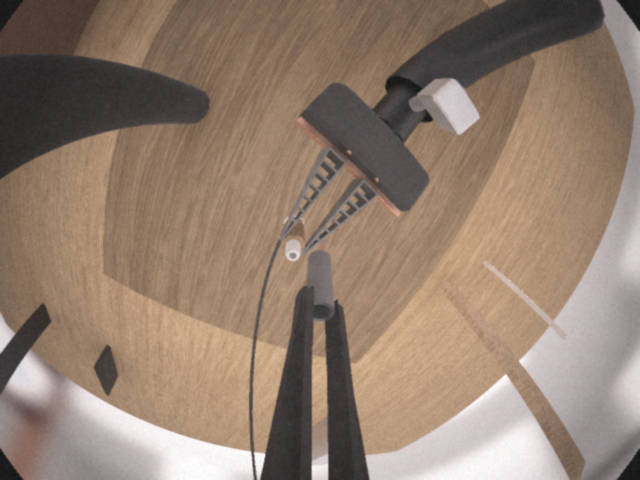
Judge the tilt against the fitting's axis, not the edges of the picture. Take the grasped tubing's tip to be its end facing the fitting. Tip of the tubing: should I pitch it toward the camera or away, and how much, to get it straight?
Away, 4°
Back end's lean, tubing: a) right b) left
b
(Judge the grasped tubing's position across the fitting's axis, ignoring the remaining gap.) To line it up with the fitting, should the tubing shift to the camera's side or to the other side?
the other side
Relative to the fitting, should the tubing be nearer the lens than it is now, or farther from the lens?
Farther
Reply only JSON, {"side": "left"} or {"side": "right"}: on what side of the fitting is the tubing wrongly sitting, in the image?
{"side": "right"}
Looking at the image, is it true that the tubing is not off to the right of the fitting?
No
